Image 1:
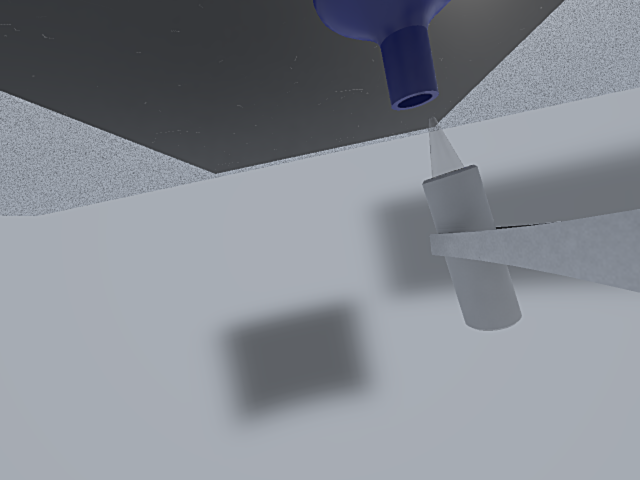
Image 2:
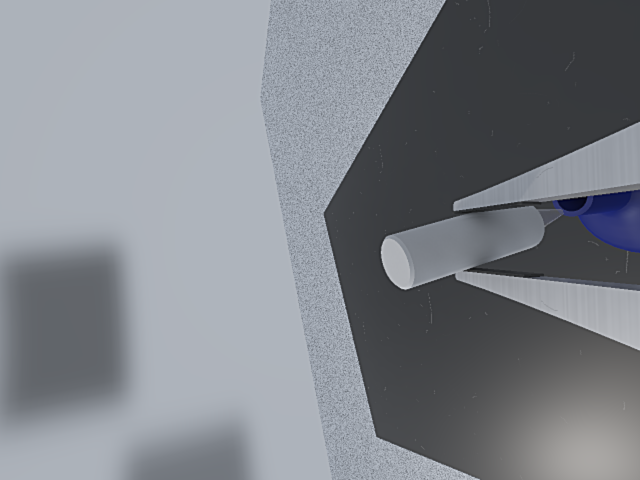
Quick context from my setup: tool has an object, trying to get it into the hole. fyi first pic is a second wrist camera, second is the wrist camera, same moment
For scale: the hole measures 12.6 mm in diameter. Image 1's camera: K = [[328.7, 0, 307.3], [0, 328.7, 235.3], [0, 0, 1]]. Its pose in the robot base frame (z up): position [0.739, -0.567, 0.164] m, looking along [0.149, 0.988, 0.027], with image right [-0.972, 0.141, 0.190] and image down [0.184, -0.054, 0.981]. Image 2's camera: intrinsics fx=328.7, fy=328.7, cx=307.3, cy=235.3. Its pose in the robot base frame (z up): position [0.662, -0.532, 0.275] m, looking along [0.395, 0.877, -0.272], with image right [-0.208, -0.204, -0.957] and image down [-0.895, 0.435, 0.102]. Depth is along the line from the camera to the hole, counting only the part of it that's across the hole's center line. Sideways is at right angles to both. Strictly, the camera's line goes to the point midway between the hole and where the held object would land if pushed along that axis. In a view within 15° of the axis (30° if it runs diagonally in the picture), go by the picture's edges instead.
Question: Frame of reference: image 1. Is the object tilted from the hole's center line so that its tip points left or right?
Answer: left
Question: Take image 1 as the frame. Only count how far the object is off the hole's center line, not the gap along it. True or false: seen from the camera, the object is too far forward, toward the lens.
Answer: False
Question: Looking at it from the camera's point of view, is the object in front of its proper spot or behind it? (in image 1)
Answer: behind
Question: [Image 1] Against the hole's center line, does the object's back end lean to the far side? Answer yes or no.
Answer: yes
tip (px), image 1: (431, 117)
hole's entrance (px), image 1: (414, 101)
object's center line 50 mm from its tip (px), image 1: (469, 242)
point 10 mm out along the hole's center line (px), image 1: (419, 127)
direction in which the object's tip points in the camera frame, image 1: [-0.32, -0.94, -0.07]
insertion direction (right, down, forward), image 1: [-0.19, -0.98, -0.03]
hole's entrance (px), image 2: (571, 196)
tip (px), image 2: (560, 212)
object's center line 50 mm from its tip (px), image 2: (466, 241)
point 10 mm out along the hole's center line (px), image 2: (554, 198)
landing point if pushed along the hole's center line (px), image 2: (572, 211)
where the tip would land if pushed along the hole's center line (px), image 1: (427, 100)
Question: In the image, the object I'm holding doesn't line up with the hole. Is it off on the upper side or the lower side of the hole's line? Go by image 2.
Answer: lower
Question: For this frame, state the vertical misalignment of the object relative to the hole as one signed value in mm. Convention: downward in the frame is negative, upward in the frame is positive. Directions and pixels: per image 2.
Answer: -6 mm
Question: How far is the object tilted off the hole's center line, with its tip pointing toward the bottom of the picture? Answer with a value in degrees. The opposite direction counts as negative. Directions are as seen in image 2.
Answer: -8
